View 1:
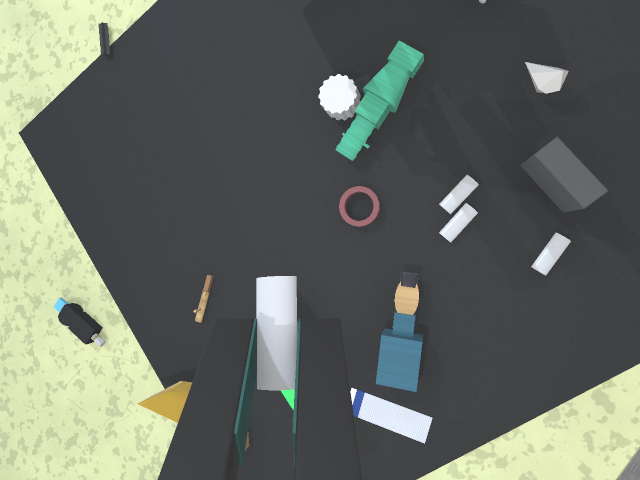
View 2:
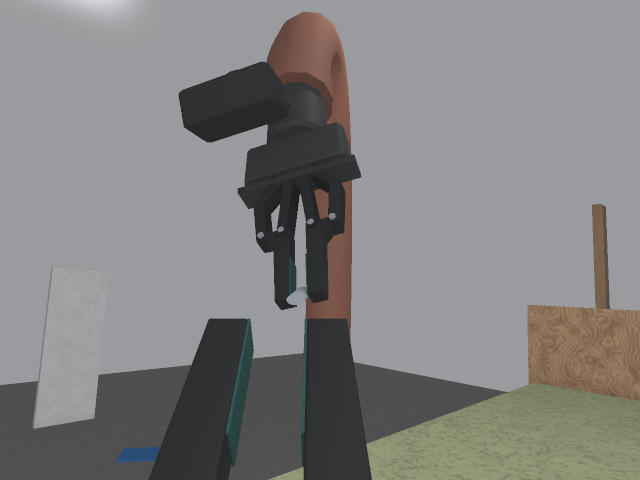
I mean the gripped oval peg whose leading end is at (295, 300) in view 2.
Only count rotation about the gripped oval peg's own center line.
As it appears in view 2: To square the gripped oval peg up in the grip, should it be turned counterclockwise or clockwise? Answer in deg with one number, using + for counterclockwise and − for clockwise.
15
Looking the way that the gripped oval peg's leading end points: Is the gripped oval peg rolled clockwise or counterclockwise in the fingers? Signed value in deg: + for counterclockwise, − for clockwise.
15
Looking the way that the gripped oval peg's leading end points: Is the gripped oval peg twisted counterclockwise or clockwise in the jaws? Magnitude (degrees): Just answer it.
15° counterclockwise
